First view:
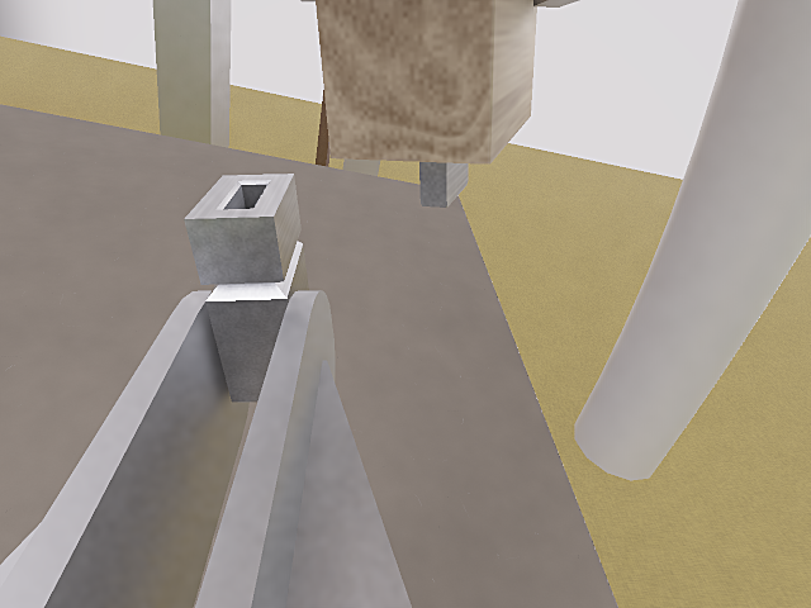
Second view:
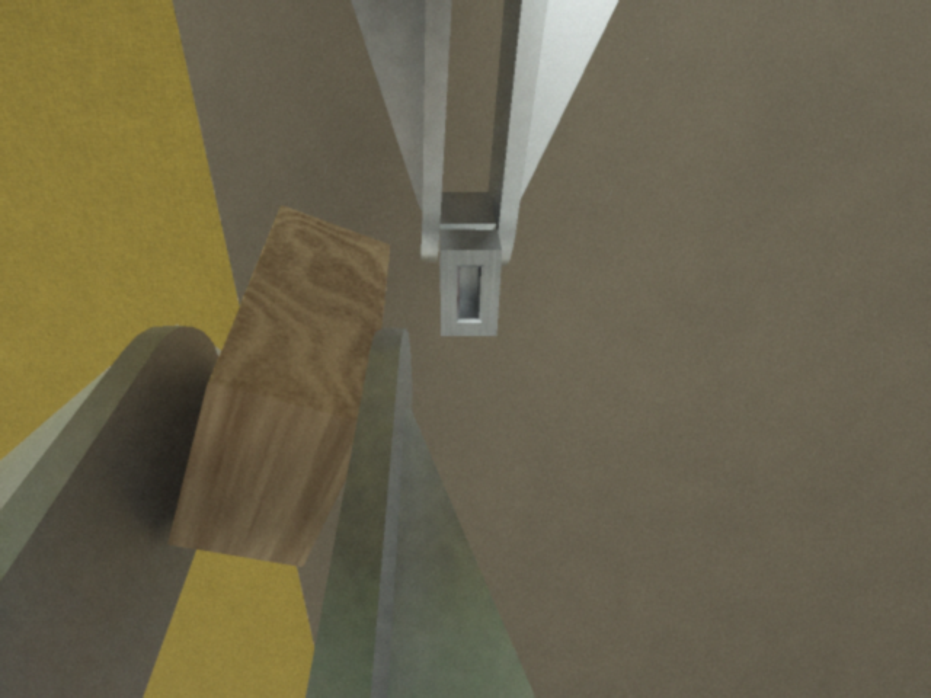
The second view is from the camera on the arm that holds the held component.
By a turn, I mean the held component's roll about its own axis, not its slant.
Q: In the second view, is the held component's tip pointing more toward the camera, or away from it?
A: Away
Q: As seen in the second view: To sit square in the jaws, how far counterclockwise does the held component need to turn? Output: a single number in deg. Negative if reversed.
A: 24
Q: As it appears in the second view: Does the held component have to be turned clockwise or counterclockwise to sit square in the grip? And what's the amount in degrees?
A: Counterclockwise, 24°
